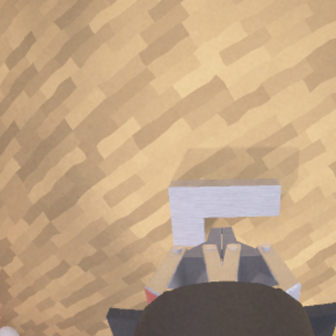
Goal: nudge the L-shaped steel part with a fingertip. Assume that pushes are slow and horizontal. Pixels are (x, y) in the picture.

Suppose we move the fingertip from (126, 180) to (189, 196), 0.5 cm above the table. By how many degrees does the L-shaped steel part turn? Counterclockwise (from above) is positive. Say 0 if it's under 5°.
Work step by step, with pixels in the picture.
In the picture, it goes mostly right.
The center of mass is at (216, 205).
The push's line passes through the center of mass.
Pushing right, through the center of mass, slides it with almost no turn.
Answer: 0
